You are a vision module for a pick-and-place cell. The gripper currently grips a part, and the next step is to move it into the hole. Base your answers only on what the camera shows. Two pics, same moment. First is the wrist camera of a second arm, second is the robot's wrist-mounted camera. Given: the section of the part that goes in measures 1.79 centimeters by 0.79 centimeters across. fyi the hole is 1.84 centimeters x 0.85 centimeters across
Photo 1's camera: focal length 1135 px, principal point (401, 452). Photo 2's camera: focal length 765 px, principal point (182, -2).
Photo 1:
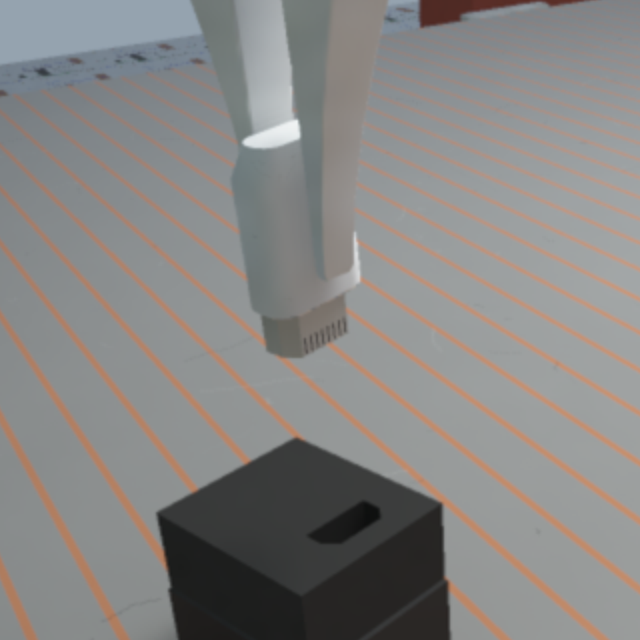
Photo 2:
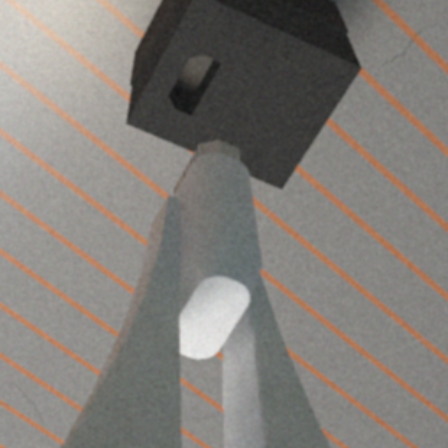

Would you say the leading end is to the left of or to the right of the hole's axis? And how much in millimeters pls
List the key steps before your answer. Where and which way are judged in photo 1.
Leading end at (313, 340), hole at (348, 524)
Gap along the axis ≈ 47.4 mm
Pushed straight in, it lands at (332, 534)
Its miss has a component of 16.6 px to the left
Scale that way ≈ 4.49 px/mm
Offset = 16.6 / 4.49 = 3.7 mm
Final answer: 3.7 mm left

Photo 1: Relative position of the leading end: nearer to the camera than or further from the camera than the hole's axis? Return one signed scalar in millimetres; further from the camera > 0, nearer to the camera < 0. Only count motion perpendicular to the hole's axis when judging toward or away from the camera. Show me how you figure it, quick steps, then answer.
Photo 1: leading end at (313, 340), hole at (348, 524)
Photo 2: leading end at (202, 173), hole at (192, 83)
Let g be the gap along the axis, d the offset away from photo 1's camera, and s the offset to the right in photo 1
s ≈ -3.7 mm
In photo 1 it looks 37.3 mm out along the axis: 0.83 g + 0.56 d = 37.3
In photo 2 it looks 19.0 mm out along the axis: 0.49 g + 0.81 d + 0.33 s = 19.0
Solving: g = 47.5 mm, d = -3.8 mm
Final answer: -3.8

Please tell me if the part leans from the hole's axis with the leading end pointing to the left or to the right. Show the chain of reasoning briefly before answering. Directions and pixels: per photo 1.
Leading end at (313, 340)
30 mm back along its center line: (294, 196)
If it were straight, that would be at (298, 194)
The difference has a component of 4.5 px to the left
At about 5.38 px/mm, that's 4.5 / 5.38 = 0.8 mm
Its back end leans asin(0.8 / 30) = 2° that way, so its leading end points to the right
Final answer: right

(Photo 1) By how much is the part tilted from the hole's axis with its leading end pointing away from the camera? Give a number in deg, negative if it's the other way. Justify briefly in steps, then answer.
If it were straight, the part would be seen about 65° from end-on
It's seen about 63° from end-on
Its back end leans 65 - 63 = 2° nearer to the camera, so its leading end points further from the camera
Final answer: 2
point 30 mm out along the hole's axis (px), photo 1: (337, 406)
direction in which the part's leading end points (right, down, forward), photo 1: [0.07, 0.83, 0.55]
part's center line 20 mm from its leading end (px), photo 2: (205, 232)
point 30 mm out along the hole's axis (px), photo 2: (192, 145)
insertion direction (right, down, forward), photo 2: [0.01, -0.38, 0.92]
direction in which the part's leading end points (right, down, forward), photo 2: [0.00, -0.34, 0.94]
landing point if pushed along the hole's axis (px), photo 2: (200, 68)

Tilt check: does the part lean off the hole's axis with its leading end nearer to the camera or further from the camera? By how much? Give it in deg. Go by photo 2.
3 degrees further

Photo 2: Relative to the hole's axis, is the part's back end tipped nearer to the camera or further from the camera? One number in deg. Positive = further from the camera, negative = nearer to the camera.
-3
